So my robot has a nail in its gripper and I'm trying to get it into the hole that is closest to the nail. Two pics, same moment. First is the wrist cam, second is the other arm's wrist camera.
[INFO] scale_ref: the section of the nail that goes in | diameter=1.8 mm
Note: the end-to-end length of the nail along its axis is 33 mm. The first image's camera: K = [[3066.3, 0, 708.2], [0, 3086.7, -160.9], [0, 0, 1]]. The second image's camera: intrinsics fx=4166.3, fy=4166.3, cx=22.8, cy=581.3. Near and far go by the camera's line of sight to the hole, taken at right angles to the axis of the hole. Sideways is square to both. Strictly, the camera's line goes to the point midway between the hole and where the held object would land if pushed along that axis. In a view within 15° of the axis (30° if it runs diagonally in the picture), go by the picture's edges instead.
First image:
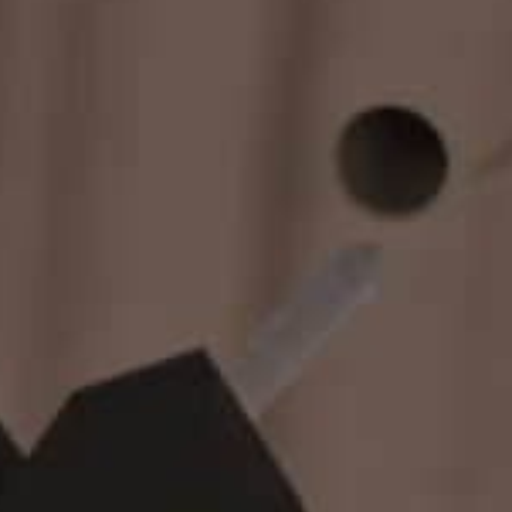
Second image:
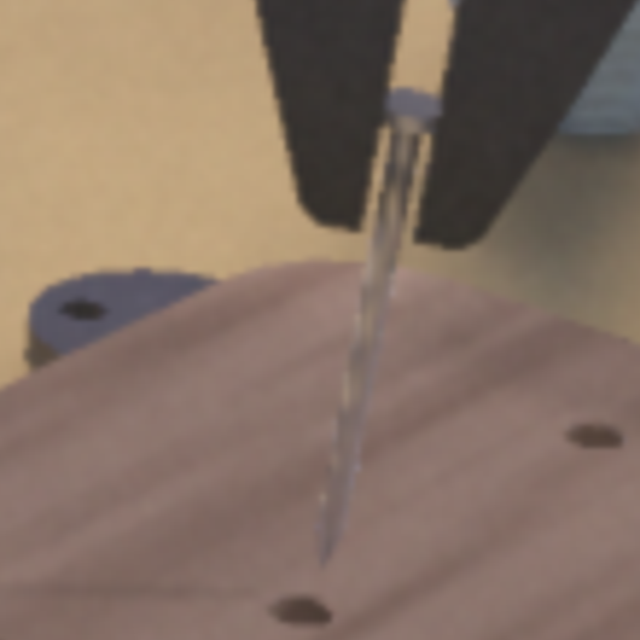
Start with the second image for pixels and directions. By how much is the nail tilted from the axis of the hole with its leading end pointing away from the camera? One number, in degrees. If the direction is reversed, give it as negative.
5
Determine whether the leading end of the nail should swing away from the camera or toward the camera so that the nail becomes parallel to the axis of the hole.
toward
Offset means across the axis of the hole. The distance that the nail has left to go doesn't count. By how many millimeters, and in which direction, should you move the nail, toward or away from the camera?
2 mm toward the camera
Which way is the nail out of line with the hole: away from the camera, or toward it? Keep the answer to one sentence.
It is out of line away from the camera.
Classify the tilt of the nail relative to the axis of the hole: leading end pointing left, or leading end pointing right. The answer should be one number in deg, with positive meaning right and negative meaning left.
-4
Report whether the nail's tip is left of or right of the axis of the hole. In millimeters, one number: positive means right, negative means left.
1
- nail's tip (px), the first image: (378,247)
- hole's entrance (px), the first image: (390,162)
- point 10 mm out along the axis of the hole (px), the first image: (330,264)
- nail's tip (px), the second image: (322,567)
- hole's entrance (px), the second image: (301,609)
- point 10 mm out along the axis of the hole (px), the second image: (316,466)
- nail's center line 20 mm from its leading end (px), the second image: (376,290)
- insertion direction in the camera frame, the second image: [-0.07, 0.89, 0.45]
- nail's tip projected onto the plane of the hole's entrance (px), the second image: (319,596)
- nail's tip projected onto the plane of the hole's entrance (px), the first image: (390,226)
